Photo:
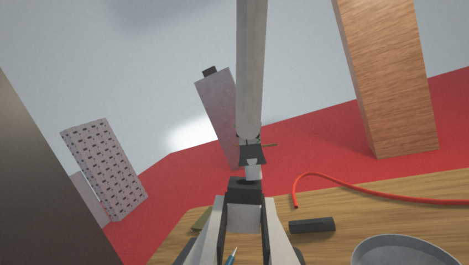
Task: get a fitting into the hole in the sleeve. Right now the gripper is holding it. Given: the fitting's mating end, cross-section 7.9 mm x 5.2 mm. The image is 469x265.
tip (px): (254, 179)
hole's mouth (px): (245, 181)
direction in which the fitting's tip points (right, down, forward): [0.10, 0.98, -0.16]
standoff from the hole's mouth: 1.2 mm
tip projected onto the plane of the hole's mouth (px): (254, 182)
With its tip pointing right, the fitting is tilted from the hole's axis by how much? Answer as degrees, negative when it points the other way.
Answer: 8.6
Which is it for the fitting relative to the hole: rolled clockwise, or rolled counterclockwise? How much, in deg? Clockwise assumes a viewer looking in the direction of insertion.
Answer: Can't tell exactly from this view: probably between 15.0° clockwise and 14.0° counterclockwise. A closer look or another angle would help.
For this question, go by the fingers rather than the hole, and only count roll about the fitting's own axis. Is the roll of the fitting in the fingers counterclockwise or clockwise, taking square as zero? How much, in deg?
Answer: Hard to tell from this view: probably between 8.0° clockwise and 21.0° counterclockwise. A closer look or another angle would help.
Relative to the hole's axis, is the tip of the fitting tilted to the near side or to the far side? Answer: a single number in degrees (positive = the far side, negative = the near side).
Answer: -18.8
